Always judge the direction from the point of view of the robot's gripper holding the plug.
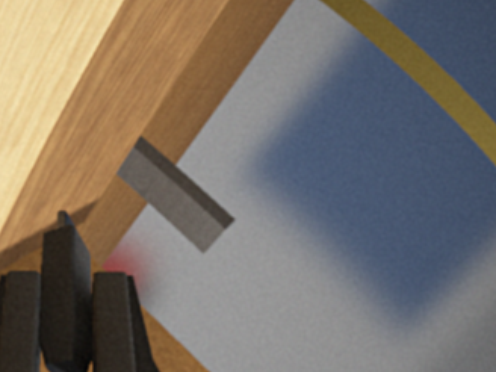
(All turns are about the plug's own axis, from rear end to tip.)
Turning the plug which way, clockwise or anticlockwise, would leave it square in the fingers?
clockwise

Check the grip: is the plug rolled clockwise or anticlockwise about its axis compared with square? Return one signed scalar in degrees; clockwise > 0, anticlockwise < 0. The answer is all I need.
-23
